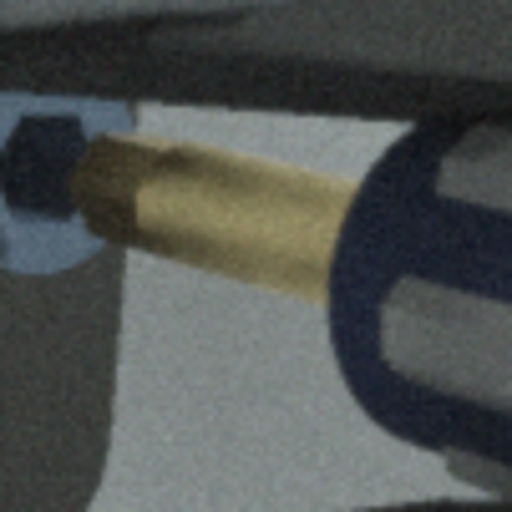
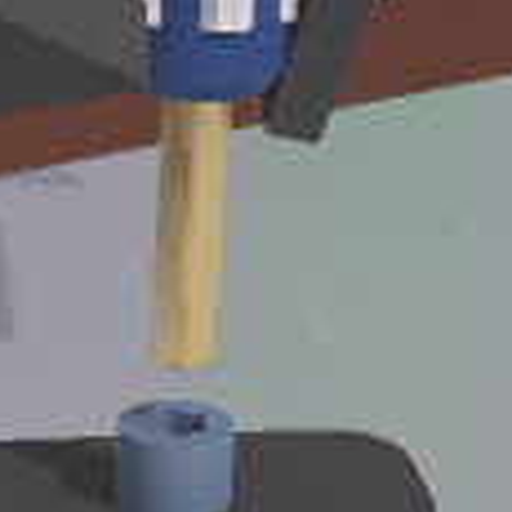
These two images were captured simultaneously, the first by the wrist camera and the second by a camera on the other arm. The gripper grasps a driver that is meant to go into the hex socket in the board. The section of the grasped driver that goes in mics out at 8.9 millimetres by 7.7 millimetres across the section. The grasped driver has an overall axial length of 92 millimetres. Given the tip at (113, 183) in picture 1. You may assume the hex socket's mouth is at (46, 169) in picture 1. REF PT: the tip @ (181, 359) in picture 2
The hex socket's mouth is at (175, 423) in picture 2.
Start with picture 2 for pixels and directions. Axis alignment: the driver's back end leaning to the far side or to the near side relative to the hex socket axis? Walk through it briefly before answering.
If it were straight, the driver would be seen about 68° from end-on
It's seen about 67° from end-on
Its back end leans 68 - 67 = 1° to the near side, so its tip points to the far side
Answer: Near side

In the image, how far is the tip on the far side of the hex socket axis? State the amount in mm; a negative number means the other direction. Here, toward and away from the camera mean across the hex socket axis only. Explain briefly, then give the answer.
Picture 2: tip at (181, 359), hex socket at (175, 423)
Picture 1: tip at (113, 183), hex socket at (46, 169)
Let g be the gap along the axis, d the offset away from picture 2's camera, and s the offset to the right in picture 2
s ≈ 0.6 mm
In picture 2 it looks 8.8 mm out along the axis: 0.92 g + 0.4 d = 8.8
In picture 1 it looks 5.1 mm out along the axis: 0.51 g - 0.85 d - 0.14 s = 5.1
Solving: g = 9.7 mm, d = -0.3 mm
Answer: -0.3
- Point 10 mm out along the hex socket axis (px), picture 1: (111, 191)
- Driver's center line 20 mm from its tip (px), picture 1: (269, 224)
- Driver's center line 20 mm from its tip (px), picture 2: (189, 222)
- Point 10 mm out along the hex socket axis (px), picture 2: (176, 357)
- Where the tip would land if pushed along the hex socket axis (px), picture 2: (179, 423)
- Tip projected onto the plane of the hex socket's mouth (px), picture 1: (49, 161)
